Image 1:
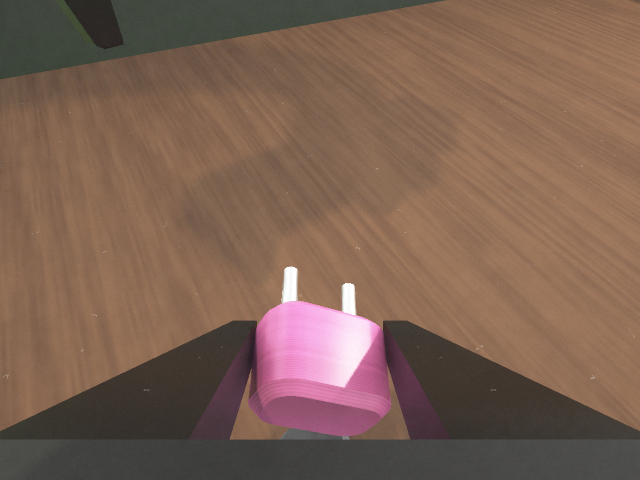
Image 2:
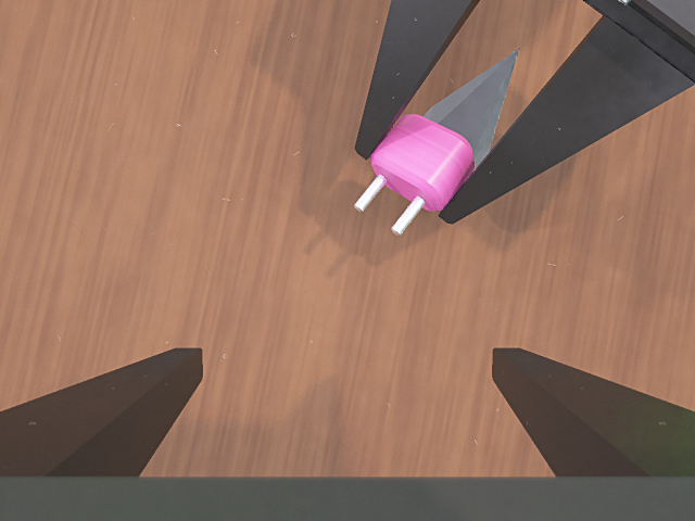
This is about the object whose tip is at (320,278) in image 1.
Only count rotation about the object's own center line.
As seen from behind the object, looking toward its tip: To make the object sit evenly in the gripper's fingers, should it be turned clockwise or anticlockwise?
Anticlockwise
